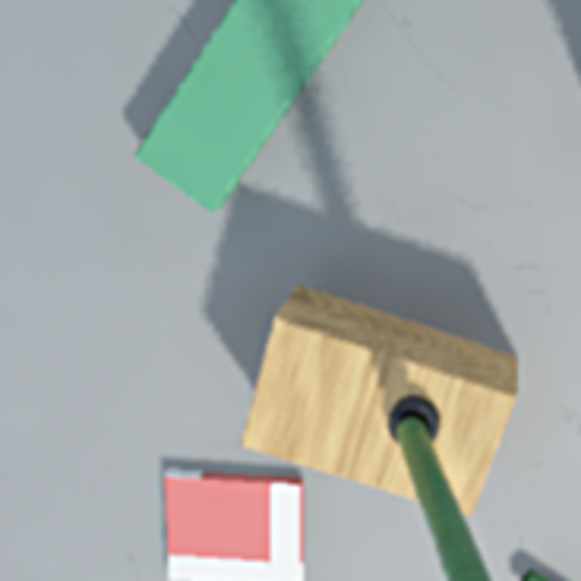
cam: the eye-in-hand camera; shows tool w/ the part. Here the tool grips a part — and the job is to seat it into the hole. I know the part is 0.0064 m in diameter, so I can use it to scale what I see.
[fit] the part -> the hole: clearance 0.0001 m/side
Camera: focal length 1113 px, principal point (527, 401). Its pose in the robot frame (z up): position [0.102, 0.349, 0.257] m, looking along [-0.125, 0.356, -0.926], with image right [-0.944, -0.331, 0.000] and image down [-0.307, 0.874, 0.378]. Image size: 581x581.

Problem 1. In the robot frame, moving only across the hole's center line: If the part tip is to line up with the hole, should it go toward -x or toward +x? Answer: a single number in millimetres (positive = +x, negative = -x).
0.0

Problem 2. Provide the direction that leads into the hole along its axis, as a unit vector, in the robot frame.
[0.00, 0.00, -1.00]

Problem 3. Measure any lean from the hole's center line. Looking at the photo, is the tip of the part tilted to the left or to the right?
To the left.

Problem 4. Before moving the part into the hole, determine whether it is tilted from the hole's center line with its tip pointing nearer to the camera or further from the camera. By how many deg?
further, 8°

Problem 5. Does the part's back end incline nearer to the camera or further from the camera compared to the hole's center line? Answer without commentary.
nearer

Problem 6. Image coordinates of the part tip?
(411, 433)

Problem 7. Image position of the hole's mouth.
(413, 426)

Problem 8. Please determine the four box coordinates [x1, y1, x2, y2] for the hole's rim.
[397, 411, 429, 440]

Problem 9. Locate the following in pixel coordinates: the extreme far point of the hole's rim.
(409, 440)

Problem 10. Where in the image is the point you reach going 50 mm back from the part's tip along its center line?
(450, 533)

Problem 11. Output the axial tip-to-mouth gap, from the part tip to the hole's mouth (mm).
3.8 mm

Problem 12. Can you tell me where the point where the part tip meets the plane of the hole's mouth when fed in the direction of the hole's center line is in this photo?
(413, 426)

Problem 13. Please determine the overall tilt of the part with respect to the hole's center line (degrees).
14°
